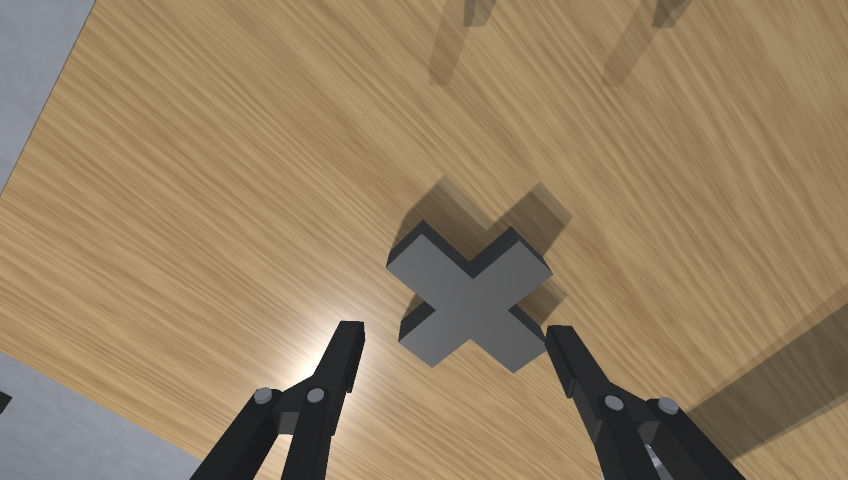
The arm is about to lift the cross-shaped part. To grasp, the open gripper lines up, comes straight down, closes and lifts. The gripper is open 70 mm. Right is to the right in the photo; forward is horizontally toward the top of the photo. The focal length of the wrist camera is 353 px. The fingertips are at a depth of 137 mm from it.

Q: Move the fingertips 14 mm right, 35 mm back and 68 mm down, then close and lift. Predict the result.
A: It's held firmly, and lifts cleanly.

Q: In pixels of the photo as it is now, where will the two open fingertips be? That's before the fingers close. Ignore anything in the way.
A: [412, 305] and [528, 307]

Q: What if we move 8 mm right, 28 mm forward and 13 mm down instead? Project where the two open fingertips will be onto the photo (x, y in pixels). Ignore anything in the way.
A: [387, 250] and [567, 253]

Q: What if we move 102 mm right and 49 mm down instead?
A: [581, 272] and [721, 274]

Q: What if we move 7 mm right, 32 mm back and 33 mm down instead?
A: [394, 339] and [532, 342]

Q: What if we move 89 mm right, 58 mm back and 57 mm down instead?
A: [536, 350] and [654, 352]

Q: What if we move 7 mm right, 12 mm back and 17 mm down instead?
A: [389, 328] and [546, 332]

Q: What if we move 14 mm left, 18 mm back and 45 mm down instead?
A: [355, 303] and [488, 306]

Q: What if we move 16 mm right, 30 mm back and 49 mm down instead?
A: [413, 318] and [541, 320]
